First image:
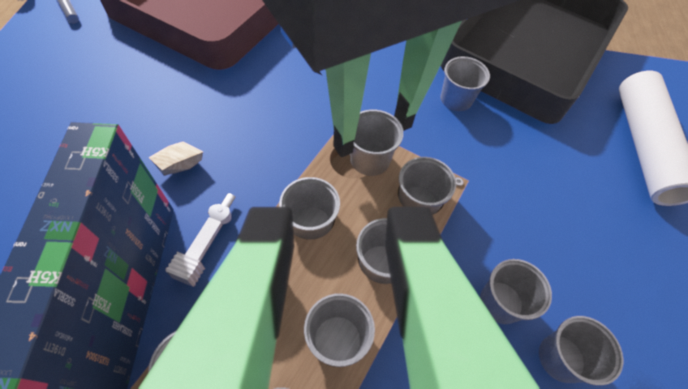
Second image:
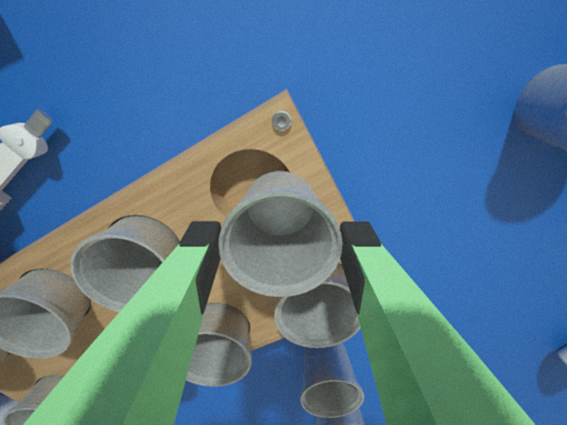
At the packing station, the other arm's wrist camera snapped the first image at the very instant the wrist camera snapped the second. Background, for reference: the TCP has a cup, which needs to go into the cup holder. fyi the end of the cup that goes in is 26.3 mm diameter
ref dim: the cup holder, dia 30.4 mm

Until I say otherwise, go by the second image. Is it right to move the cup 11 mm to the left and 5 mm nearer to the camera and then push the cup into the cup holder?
Yes. It's already straight, so go ahead.
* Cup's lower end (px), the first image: (370, 159)
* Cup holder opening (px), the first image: (352, 159)
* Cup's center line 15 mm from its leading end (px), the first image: (372, 145)
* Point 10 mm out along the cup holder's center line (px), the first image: (353, 150)
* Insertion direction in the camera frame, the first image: [-0.05, 0.50, 0.86]
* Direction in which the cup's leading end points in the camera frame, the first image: [-0.04, 0.52, 0.85]
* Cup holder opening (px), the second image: (252, 190)
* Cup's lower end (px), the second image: (280, 205)
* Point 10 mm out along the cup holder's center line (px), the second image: (249, 202)
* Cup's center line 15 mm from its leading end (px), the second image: (280, 225)
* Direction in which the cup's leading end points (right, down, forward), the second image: [-0.01, -0.44, 0.90]
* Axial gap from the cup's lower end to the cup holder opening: 0 mm
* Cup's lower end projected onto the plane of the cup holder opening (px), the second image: (280, 205)
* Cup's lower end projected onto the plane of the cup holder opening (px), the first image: (370, 159)
